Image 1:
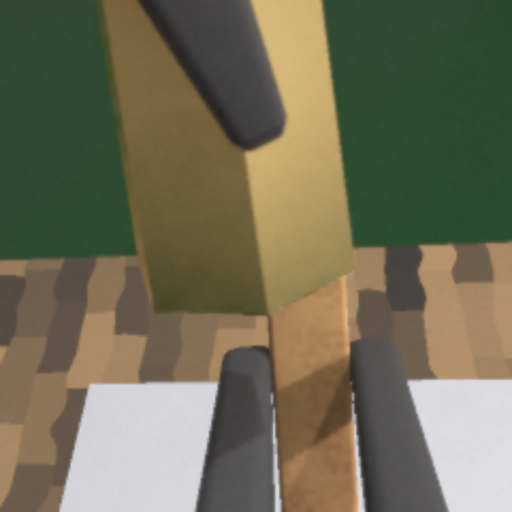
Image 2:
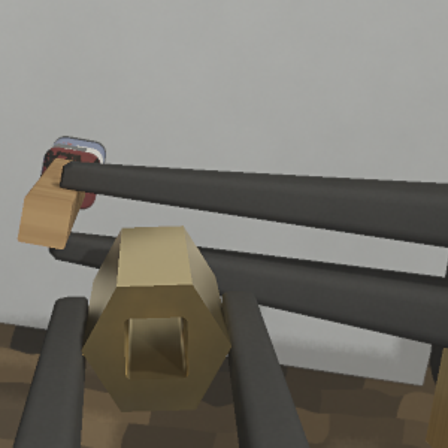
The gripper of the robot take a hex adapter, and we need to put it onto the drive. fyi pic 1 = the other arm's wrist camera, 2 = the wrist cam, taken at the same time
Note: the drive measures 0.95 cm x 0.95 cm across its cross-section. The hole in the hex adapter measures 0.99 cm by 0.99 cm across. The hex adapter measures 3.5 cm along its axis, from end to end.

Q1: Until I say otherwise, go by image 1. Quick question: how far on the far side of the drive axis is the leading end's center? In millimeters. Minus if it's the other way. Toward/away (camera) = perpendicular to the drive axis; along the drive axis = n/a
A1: -22.8
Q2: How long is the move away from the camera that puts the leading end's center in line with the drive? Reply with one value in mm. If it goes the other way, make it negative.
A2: 22.8
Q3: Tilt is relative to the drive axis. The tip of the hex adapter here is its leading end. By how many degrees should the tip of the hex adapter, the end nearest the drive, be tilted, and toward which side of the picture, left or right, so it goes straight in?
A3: 4° to the left
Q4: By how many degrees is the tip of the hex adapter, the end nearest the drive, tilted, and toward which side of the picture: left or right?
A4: 4° to the right
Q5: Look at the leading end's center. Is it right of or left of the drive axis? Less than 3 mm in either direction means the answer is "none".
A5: Left
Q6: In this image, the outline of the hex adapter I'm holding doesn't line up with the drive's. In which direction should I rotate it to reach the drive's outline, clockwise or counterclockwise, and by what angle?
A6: Clockwise, 12°.
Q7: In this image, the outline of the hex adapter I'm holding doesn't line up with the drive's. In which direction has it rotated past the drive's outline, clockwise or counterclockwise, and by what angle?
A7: Counterclockwise, 12°.
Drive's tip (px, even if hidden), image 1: [302, 232]
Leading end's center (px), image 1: [245, 272]
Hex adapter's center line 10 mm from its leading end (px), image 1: [231, 180]
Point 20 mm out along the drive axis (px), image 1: [291, 70]
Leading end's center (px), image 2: [154, 277]
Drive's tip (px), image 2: [44, 222]
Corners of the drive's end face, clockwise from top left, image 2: [25, 194], [72, 202], [64, 249], [16, 241]
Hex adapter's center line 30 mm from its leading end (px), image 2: [156, 336]
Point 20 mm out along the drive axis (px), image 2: [32, 243]
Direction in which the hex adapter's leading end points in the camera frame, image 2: [0.00, -0.12, 0.99]
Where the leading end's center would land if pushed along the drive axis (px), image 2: [154, 272]
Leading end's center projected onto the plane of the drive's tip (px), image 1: [248, 312]
